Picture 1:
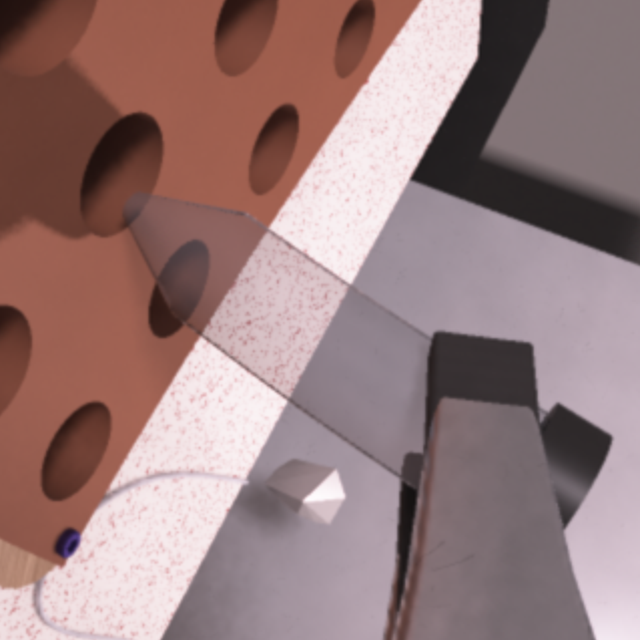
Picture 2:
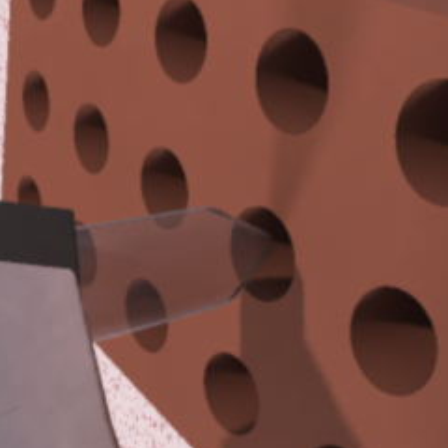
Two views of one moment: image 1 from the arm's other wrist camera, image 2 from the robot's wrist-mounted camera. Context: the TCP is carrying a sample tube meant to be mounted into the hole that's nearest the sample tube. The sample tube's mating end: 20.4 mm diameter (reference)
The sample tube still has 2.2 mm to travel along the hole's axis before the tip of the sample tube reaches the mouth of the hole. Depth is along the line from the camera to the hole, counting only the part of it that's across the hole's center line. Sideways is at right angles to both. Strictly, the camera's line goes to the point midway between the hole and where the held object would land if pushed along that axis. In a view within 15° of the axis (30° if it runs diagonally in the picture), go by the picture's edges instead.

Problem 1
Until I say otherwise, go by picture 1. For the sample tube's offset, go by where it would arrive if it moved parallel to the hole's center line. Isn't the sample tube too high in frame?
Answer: No

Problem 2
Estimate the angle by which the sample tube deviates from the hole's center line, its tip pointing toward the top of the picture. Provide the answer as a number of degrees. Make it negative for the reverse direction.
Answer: 10.9

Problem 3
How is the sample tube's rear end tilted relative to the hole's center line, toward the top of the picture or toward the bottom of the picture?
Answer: down

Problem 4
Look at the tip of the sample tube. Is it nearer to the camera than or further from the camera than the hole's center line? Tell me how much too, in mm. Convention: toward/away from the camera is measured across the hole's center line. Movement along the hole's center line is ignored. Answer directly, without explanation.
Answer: further, 3 mm

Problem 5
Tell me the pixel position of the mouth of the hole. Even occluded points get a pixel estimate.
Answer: [123, 175]

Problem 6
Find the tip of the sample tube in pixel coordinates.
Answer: [132, 205]

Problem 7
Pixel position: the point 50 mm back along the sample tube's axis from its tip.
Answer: [372, 379]

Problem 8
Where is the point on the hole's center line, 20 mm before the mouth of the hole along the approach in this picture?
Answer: [220, 218]

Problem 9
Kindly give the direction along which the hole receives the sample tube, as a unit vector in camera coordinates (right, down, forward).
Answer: [-0.92, -0.34, 0.19]

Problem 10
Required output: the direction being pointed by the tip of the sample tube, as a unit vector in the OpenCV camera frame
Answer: [-0.84, -0.51, 0.19]

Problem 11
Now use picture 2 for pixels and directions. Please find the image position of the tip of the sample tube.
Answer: [264, 243]

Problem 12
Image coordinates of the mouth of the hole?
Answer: [261, 254]

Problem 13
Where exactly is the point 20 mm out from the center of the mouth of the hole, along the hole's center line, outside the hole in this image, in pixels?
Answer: [189, 272]

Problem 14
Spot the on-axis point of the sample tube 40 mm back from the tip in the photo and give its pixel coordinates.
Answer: [128, 275]

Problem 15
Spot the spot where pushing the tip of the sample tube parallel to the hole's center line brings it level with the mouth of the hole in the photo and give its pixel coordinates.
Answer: [271, 241]

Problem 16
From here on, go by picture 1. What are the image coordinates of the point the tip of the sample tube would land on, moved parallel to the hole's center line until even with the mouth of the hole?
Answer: [123, 200]

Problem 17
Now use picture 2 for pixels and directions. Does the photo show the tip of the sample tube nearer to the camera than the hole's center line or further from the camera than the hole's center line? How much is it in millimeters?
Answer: nearer, 4 mm

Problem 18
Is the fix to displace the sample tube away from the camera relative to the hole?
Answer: Yes
